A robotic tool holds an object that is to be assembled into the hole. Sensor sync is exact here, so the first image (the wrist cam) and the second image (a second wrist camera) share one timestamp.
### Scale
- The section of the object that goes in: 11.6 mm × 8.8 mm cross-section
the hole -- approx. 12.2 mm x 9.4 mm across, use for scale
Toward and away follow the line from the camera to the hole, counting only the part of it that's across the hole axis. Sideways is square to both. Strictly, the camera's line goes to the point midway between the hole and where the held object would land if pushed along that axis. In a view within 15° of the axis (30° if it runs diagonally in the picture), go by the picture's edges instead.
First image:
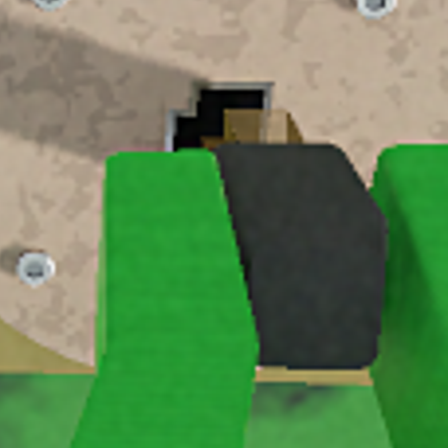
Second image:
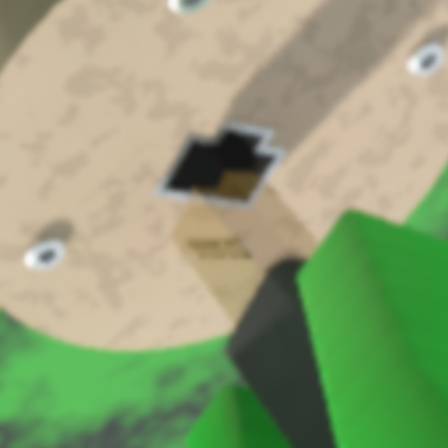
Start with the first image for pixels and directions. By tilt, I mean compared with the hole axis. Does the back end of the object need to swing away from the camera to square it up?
Yes
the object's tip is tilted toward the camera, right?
no
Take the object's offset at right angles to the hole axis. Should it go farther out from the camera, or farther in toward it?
Farther in toward the camera, 1.5 mm.
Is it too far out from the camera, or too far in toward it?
Too far out from the camera, 1.5 mm.
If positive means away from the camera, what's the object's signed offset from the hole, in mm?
+1.5 mm
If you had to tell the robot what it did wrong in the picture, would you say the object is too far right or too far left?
I'd say it's too far right.
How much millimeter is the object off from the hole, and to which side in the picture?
1.9 mm to the right
